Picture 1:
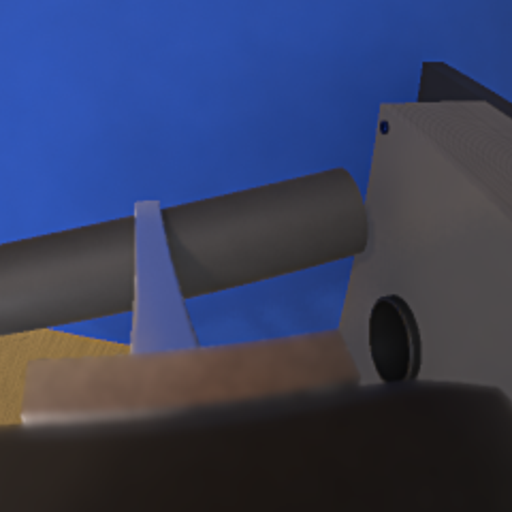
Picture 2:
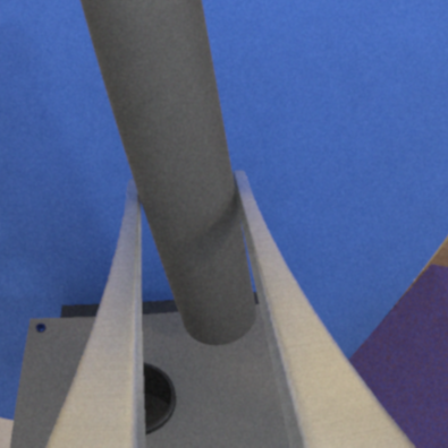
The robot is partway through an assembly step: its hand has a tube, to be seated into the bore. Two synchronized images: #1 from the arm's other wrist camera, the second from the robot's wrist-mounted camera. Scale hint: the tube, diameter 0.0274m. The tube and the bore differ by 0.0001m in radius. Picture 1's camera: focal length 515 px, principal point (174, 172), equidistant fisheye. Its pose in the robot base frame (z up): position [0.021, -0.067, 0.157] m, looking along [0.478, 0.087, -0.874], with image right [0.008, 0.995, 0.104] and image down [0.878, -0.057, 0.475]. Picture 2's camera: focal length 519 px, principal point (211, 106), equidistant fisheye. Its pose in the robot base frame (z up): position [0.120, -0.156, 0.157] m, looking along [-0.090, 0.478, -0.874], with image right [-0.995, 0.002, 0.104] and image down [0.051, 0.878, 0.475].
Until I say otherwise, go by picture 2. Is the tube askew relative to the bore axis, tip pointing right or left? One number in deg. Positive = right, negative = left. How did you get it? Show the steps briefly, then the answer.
Tip at (219, 314)
50 mm back along its center line: (195, 222)
If it were straight, that would be at (216, 214)
The difference has a component of 22.8 px left
At about 3.26 px/mm, that's 22.8 / 3.26 = 7.0 mm
Its tail end leans asin(7.0 / 50) = 8° that way, so its tip points right
Final answer: +8
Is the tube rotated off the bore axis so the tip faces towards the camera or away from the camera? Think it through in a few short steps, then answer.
If it were straight, the tube would be seen about 38° from end-on
It's seen about 36° from end-on
Its tail end leans 38 - 36 = 2° towards the camera, so its tip points away from the camera
Final answer: Away
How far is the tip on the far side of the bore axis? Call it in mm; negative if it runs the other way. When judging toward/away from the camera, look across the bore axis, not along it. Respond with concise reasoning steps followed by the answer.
Picture 2: tip at (219, 314), bore at (132, 395)
Picture 1: tip at (348, 210), bore at (388, 343)
Let g be the gap along the axis, d the offset away from picture 2's camera, and s the offset to the right in picture 2
s ≈ 34.9 mm
In picture 2 it looks 21.0 mm out along the axis: 0.51 g + 0.85 d - 0.15 s = 21.0
In picture 1 it looks 4.4 mm out along the axis: 0.9 g + 0.29 d - 0.33 s = 4.4
Solving: g = 9.6 mm, d = 25.1 mm
Final answer: +25.1
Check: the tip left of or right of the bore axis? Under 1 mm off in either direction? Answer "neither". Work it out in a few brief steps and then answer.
Tip at (219, 314), bore at (132, 395)
Gap along the axis ≈ 9.4 mm
Pushed straight in, it lands at (219, 329)
Its miss has a component of 95.8 px right
Scale that way ≈ 2.75 px/mm
Offset = 95.8 / 2.75 = 34.8 mm
Final answer: Right
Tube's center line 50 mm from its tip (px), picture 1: (190, 250)
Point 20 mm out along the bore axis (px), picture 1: (329, 355)
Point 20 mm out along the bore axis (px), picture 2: (123, 365)
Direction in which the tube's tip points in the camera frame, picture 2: [0.16, 0.84, 0.53]
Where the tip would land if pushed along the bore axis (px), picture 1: (375, 207)
